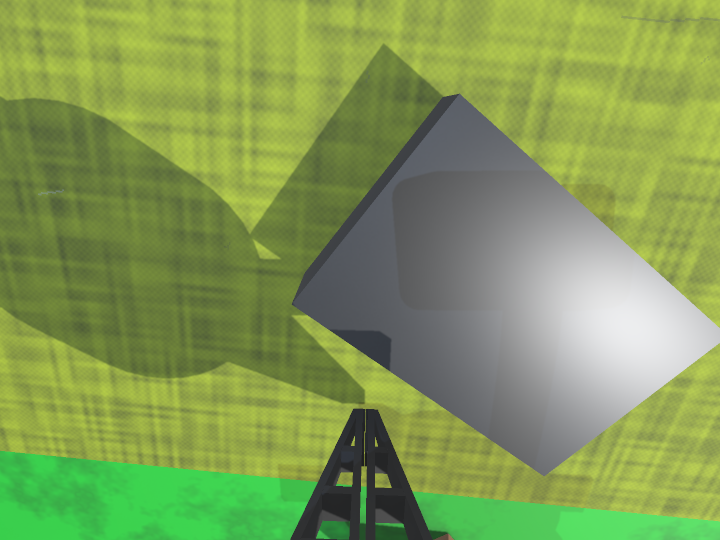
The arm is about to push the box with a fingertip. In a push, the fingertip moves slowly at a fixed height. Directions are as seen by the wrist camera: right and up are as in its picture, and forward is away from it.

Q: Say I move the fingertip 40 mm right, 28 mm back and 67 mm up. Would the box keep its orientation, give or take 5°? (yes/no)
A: no
